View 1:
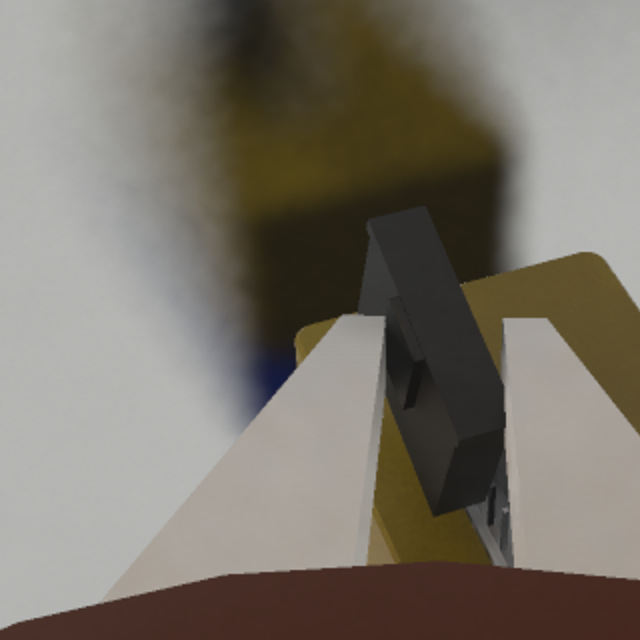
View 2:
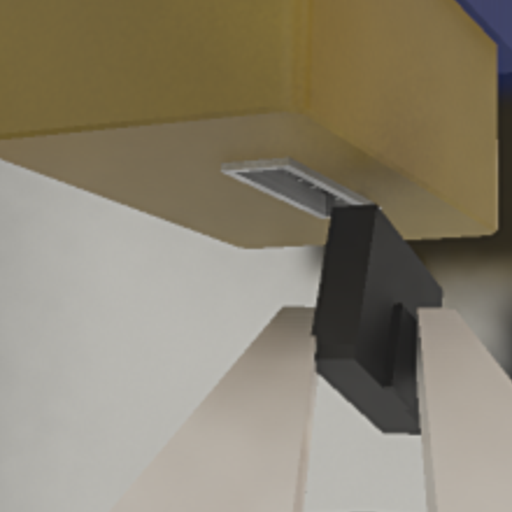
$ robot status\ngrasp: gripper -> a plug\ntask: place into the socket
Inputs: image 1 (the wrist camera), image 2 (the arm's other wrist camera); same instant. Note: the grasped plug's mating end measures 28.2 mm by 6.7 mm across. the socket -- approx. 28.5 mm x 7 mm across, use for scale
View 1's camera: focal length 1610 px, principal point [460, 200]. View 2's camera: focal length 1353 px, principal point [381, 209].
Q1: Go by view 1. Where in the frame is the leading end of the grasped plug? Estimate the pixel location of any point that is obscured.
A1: [418, 409]

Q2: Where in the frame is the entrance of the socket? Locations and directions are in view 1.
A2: [513, 515]

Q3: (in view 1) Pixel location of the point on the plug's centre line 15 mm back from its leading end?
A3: [433, 351]

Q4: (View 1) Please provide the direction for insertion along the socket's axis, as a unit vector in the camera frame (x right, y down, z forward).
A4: [-0.02, 0.76, 0.65]

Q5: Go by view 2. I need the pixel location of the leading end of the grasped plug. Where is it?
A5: [390, 249]

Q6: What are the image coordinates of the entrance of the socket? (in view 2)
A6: [306, 194]

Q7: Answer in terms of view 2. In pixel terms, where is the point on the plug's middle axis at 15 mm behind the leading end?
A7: [377, 346]

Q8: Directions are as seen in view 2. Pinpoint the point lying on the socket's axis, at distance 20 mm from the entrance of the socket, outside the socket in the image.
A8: [302, 340]

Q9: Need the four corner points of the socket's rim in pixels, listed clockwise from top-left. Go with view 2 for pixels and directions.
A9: [234, 172], [284, 168], [370, 213], [325, 216]

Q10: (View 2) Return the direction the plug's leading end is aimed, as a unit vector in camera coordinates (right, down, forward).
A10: [0.13, -0.89, 0.44]

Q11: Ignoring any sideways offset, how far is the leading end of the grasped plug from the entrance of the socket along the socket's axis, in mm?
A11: 5.2 mm

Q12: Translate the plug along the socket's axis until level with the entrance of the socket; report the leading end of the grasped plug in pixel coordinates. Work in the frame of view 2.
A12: [391, 213]

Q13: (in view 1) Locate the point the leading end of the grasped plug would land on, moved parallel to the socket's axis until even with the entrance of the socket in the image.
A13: [418, 437]

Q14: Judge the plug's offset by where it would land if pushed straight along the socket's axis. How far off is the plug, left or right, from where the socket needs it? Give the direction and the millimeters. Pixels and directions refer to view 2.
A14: 11.9 mm right

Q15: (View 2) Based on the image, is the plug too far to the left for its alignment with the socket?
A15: No

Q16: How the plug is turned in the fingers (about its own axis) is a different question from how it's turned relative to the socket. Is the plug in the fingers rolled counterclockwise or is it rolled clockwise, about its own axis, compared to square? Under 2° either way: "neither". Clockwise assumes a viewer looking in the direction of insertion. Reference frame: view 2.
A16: Counterclockwise

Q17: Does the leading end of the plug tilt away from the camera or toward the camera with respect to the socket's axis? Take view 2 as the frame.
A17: Away

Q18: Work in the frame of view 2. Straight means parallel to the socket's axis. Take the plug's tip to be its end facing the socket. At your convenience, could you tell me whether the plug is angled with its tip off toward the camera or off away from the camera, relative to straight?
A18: Away

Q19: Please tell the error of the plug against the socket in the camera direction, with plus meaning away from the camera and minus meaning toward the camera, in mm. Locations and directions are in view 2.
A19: +11.9 mm

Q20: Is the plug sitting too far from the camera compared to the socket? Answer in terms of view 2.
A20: Yes

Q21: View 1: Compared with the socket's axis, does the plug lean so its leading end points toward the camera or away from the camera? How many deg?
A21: 14° away

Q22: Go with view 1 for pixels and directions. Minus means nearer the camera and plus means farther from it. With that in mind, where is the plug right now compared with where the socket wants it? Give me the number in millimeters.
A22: +11.8 mm

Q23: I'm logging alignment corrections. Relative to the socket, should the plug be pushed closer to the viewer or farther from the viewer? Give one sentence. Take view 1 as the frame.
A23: It should be pushed closer to the viewer.
